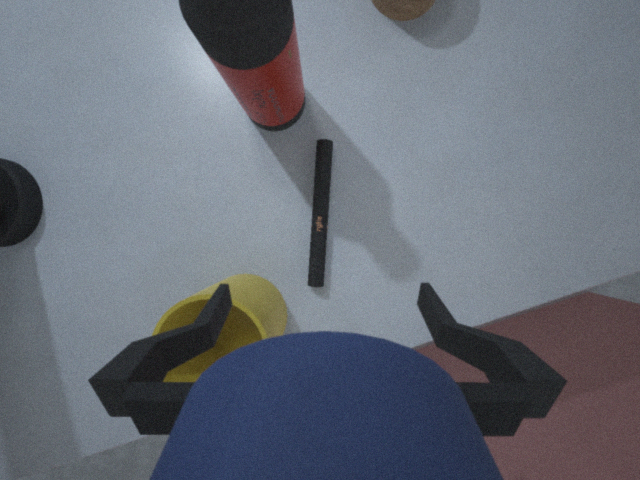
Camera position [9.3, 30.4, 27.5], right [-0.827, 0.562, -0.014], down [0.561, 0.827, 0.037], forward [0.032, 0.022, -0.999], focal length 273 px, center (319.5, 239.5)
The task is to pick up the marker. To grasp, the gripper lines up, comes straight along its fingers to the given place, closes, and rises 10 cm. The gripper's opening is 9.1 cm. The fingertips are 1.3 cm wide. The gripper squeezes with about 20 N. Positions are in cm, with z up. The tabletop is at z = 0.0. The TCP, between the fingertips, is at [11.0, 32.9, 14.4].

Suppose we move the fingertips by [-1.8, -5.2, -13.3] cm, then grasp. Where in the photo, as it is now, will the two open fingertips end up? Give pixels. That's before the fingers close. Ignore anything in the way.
[262, 207] and [356, 206]

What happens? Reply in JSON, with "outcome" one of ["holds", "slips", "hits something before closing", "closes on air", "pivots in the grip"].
{"outcome": "holds"}

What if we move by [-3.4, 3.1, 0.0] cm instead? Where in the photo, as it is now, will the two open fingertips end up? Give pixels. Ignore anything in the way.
[324, 308] and [514, 307]

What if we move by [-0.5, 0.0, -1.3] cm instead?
[246, 283] and [417, 283]

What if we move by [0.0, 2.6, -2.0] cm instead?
[269, 323] and [431, 323]

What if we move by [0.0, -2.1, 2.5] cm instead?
[179, 266] and [411, 265]
